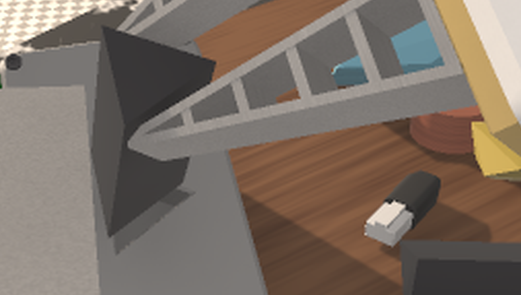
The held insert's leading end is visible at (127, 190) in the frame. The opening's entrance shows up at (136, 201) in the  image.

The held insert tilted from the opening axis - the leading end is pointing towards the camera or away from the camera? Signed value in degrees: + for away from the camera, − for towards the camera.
-3

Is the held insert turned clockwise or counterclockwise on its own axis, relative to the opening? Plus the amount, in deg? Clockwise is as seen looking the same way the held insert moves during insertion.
0°

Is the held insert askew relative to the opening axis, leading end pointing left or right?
Left

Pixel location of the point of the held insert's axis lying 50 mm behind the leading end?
(141, 105)

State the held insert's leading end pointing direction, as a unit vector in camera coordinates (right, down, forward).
[-0.05, 0.50, 0.87]

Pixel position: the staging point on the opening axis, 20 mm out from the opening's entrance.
(138, 174)

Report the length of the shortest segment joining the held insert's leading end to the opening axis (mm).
3.3 mm
